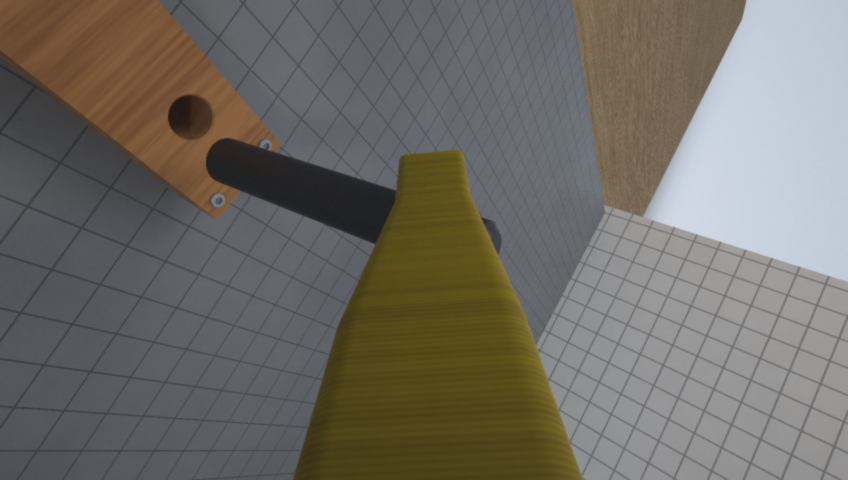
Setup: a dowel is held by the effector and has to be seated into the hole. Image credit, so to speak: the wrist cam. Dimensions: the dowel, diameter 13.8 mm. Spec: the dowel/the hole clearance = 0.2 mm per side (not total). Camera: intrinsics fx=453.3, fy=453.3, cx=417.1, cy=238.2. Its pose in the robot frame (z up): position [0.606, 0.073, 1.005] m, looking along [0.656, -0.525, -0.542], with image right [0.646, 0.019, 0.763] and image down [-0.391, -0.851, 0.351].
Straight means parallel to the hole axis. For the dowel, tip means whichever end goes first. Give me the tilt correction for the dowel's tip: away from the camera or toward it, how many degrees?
Away from the camera, 5°
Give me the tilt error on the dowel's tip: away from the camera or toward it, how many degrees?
Toward the camera, 5°
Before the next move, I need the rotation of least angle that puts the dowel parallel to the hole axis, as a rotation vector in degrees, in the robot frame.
[0, -6, 0]
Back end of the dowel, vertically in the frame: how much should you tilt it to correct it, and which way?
4°, down
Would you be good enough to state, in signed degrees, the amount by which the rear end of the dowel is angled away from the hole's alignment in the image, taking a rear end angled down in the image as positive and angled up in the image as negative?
-4°
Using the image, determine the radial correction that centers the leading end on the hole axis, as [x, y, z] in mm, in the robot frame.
[2.4, 8.0, 0.0]
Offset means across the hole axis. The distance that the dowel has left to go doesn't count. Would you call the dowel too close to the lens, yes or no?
No
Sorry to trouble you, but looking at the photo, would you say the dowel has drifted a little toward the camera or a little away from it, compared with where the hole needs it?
away
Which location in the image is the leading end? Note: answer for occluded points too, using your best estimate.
(222, 159)
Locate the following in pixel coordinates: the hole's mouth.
(191, 118)
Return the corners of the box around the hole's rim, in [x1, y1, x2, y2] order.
[168, 95, 213, 140]
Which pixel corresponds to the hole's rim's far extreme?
(211, 127)
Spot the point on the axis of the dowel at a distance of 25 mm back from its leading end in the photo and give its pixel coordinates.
(278, 179)
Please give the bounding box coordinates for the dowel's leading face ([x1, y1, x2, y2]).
[207, 143, 236, 175]
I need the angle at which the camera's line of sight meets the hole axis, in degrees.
28
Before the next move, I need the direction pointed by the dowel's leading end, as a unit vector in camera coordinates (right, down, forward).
[-0.83, -0.30, 0.47]
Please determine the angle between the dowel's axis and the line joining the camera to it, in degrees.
37
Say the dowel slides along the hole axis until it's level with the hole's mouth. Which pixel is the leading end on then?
(190, 144)
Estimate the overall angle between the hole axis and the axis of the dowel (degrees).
6
